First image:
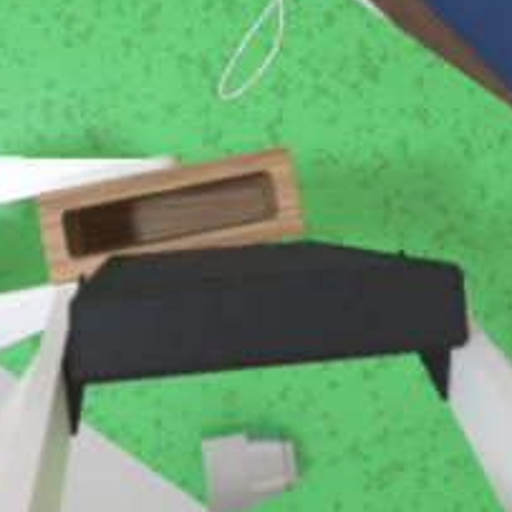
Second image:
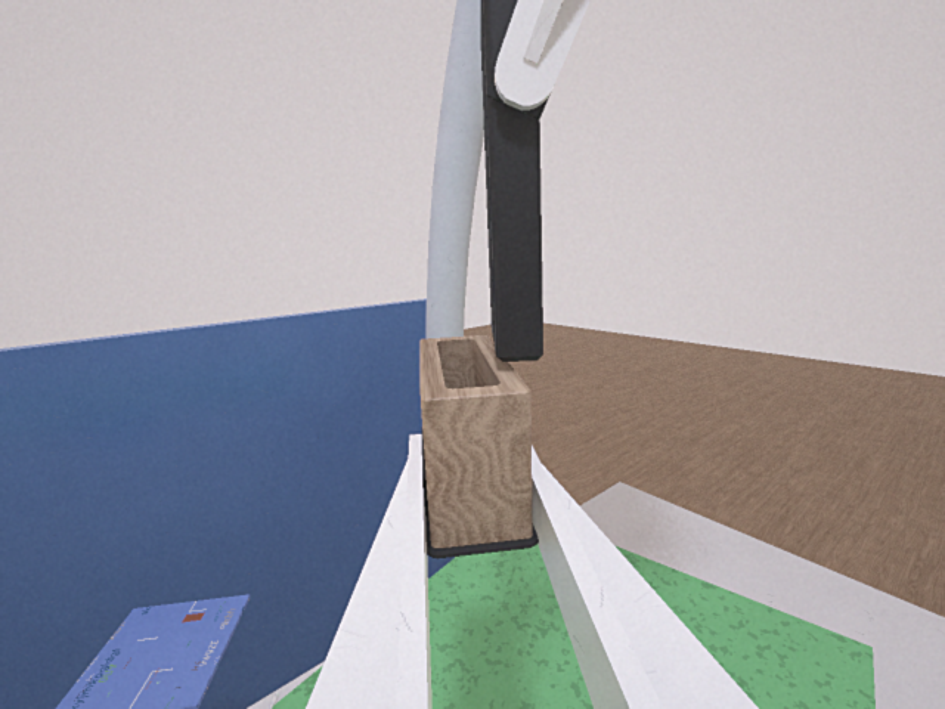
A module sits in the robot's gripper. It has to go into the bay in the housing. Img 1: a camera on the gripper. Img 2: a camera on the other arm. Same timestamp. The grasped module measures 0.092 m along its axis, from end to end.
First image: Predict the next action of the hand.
Tilt the module's back end 3° to the left, pivoting on its leading end. Turn it 8° anticlockwise, as seen from its back end. Shift the module 10.6 mm to the left and 13.9 mm toward the top of the picture. Then push it straight in.

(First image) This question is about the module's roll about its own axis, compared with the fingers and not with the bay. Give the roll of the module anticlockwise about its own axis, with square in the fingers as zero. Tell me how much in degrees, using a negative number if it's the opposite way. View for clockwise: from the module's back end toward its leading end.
0
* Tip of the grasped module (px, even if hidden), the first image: (213, 270)
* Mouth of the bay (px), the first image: (171, 214)
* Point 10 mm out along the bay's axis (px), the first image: (170, 214)
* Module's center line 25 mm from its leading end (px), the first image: (224, 279)
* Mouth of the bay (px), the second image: (462, 358)
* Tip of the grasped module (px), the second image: (512, 344)
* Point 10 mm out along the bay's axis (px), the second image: (460, 322)
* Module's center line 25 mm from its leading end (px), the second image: (510, 257)
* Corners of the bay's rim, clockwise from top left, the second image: (436, 341), (473, 338), (502, 385), (445, 389)
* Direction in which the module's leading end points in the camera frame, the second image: [0.04, 0.98, 0.18]
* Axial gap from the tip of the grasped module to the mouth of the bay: 1.3 mm
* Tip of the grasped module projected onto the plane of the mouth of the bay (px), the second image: (513, 349)
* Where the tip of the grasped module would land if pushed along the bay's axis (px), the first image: (213, 270)
